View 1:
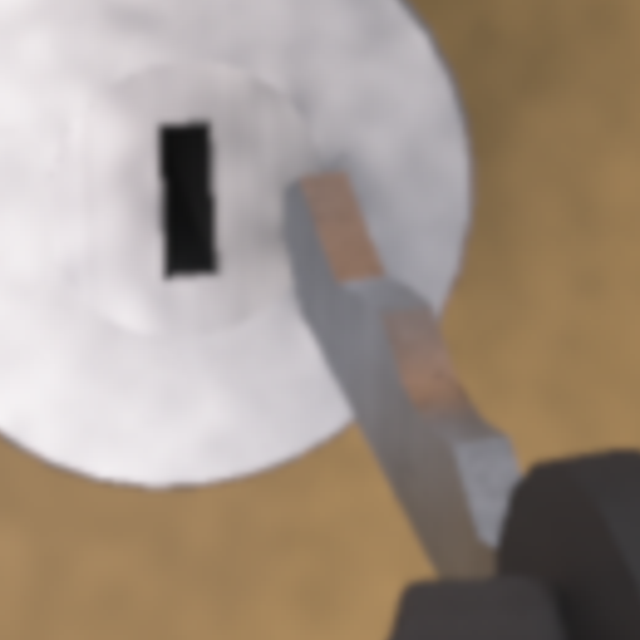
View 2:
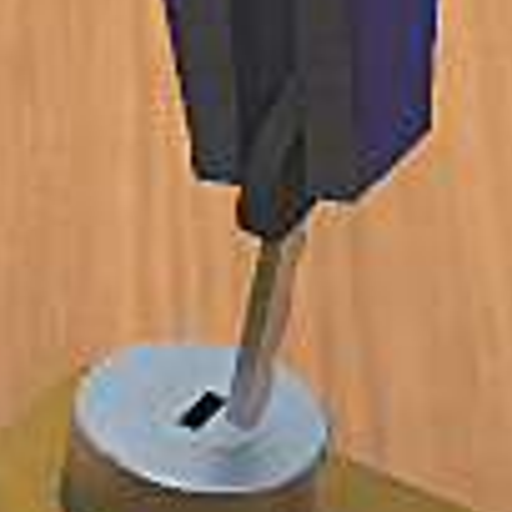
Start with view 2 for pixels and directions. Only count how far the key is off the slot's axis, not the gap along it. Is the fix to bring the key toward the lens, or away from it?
Away from the lens, 3 mm.

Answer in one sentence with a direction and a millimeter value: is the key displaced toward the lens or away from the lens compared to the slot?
It is displaced 3 mm toward the lens.

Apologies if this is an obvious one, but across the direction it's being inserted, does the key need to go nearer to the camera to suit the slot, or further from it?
further

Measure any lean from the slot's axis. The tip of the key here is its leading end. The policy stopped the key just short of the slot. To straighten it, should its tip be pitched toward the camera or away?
Its tip should be pitched toward the camera.

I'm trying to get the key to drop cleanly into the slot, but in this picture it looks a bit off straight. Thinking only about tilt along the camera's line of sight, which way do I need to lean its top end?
Away from the camera

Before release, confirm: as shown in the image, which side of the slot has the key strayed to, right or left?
Right
